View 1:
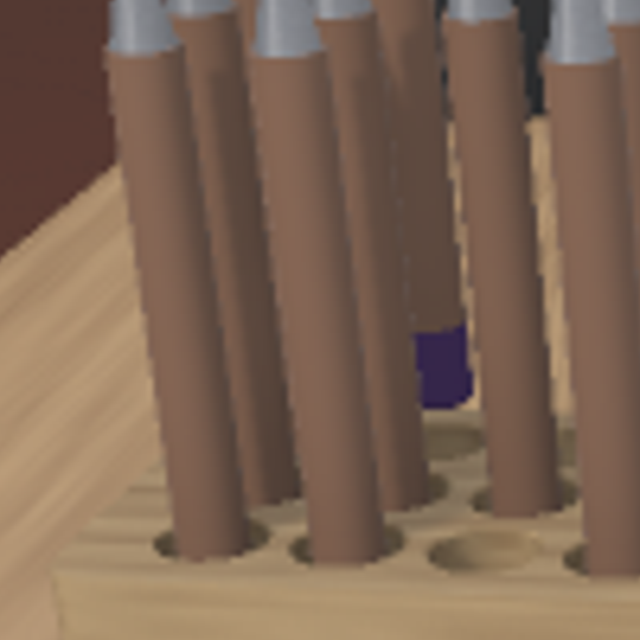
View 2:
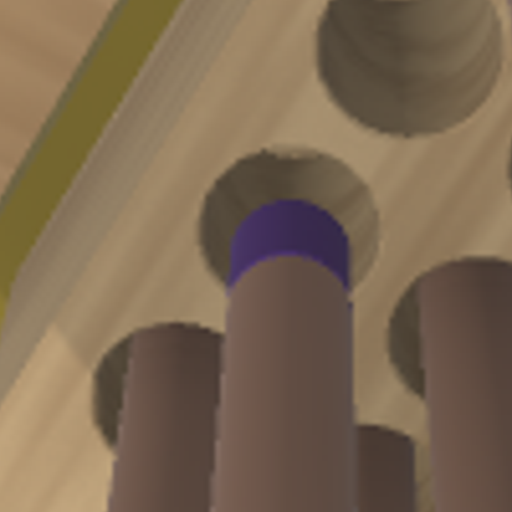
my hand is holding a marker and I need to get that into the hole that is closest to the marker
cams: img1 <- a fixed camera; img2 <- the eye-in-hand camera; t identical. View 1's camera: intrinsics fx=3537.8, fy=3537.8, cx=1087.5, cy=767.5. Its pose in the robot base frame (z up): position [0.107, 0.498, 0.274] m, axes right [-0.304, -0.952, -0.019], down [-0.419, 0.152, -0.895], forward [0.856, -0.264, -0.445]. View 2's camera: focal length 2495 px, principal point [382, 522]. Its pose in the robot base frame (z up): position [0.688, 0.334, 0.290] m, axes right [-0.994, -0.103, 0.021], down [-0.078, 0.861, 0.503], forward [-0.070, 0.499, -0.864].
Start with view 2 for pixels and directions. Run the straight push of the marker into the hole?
Yes. It's lined up and straight, so push it straight in.
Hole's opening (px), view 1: [436, 441]
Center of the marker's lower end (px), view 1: [440, 400]
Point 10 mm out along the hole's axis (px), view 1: [431, 386]
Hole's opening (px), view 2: [291, 233]
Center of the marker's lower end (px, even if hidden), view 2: [290, 251]
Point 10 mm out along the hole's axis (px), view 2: [290, 275]
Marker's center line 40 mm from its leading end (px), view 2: [285, 444]
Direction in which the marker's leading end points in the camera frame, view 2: [-0.02, -0.50, 0.86]
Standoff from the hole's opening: 7.2 mm
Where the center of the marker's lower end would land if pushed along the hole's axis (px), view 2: [291, 221]
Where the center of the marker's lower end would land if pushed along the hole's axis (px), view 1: [444, 440]
